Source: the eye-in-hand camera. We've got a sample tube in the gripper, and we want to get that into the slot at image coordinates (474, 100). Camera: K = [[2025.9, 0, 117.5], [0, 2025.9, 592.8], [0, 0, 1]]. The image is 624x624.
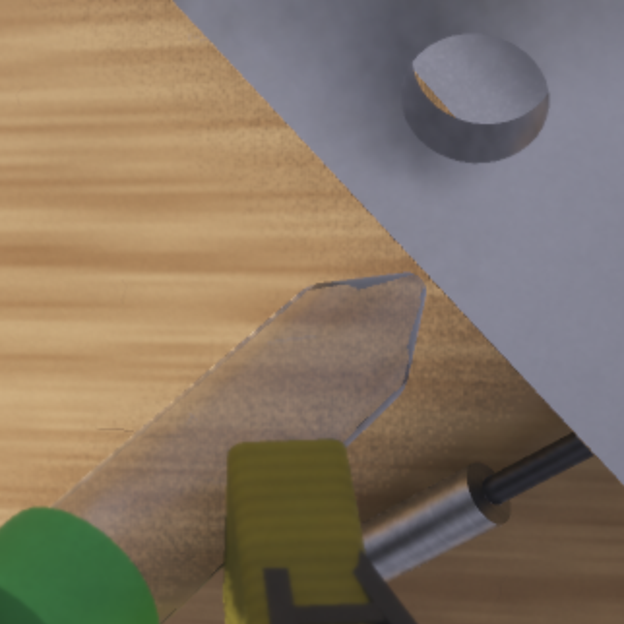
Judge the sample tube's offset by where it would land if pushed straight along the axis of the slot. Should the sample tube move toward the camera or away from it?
toward
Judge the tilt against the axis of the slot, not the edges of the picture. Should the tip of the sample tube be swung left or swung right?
It should be swung left.
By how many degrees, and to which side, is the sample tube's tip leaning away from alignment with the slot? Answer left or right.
21 degrees, right
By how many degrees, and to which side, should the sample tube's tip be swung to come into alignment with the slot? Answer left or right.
21 degrees, left
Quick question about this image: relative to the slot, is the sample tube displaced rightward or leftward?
It's displaced leftward.
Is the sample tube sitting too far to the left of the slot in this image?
Yes
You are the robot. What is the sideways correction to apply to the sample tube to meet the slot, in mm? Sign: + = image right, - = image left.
+1.3 mm
